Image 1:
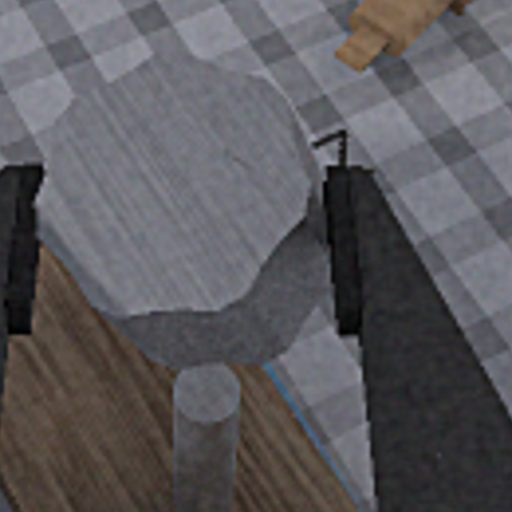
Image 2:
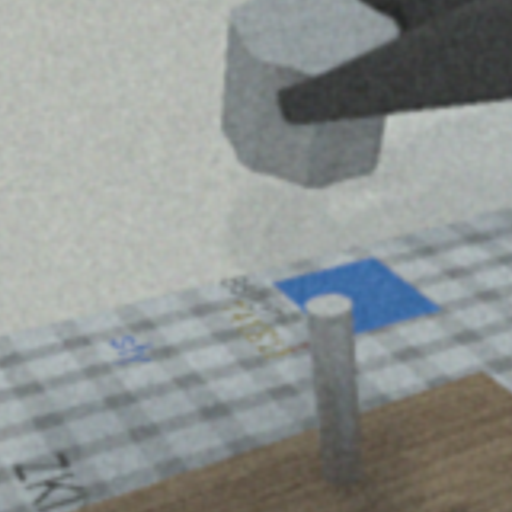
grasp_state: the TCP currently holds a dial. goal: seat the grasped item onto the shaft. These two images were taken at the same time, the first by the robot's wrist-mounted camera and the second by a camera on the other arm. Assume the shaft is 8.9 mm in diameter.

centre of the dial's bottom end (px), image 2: [302, 139]
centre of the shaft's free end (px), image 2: [328, 305]
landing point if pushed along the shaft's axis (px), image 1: [213, 375]
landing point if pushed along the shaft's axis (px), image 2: [317, 303]
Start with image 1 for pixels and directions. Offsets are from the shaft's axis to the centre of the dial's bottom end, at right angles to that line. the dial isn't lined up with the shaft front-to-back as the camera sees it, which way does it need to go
forward, toward the camera
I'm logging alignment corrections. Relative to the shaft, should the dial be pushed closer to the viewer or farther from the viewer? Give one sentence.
It should be pushed closer to the viewer.
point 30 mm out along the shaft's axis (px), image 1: [210, 279]
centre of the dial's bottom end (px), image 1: [218, 248]
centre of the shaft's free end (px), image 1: [207, 391]
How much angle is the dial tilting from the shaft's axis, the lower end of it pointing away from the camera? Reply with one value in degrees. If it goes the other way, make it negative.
13
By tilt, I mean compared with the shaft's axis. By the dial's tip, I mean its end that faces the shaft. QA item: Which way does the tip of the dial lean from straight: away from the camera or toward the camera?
The tip leans 13° away from the camera.
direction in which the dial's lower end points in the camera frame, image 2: [-0.20, 0.67, 0.72]
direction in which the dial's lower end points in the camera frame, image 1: [0.26, 0.41, 0.88]
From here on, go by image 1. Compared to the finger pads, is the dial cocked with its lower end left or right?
right
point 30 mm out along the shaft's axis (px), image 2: [316, 157]
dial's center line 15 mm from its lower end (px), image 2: [312, 67]
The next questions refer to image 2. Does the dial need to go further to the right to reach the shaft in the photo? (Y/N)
Y
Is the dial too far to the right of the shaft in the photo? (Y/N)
N
